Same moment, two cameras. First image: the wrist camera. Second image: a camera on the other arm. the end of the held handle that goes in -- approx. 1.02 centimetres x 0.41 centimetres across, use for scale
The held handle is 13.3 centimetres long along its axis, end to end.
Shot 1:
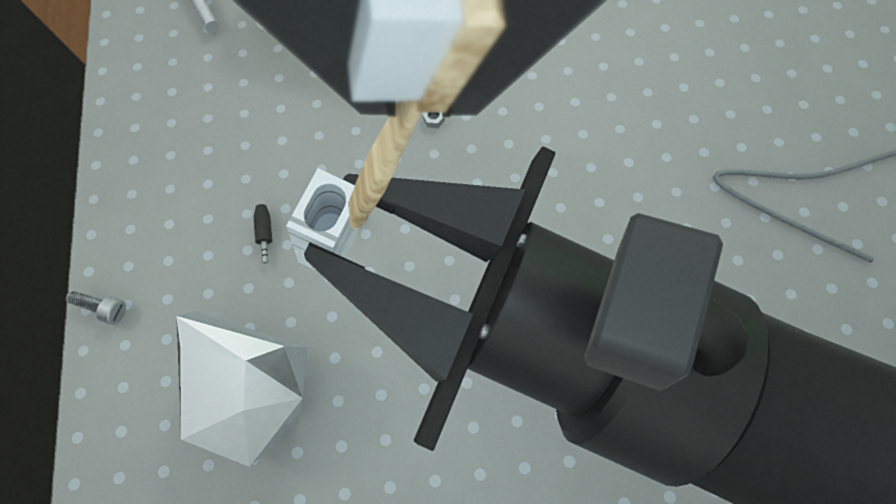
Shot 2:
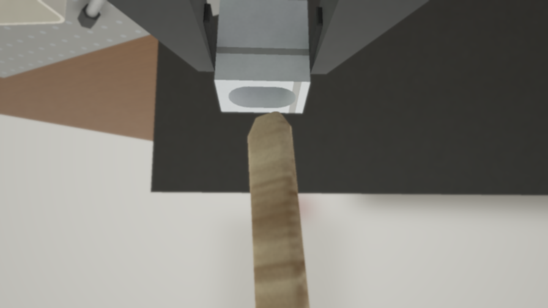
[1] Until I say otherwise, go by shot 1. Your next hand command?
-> Swing the held handle's tail end 4° left and 6° away from the camera, pivoting on its leading end. Turn it 32° clockwise, as seen from its tail end. Shift the held handle 9.4 mm left and 6.2 mm away from the camera. Then push it straight in.
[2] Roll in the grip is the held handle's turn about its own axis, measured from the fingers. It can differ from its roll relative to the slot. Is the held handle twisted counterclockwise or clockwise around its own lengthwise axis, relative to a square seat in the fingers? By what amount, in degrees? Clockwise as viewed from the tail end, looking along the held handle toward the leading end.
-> Counterclockwise, 6°
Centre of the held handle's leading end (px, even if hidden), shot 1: (354,215)
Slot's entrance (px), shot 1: (325,207)
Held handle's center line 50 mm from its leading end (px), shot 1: (374,177)
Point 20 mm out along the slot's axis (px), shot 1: (323,187)
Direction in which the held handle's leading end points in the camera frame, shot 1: [-0.25, 0.12, 0.96]
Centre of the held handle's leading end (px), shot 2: (268,116)
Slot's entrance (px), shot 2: (262,97)
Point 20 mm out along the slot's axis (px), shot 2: (261,171)
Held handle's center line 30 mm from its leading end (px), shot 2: (278,254)
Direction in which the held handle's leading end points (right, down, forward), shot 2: [-0.07, -0.90, 0.43]
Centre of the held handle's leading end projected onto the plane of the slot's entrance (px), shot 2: (268,74)
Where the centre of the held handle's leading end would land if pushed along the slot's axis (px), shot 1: (353,224)
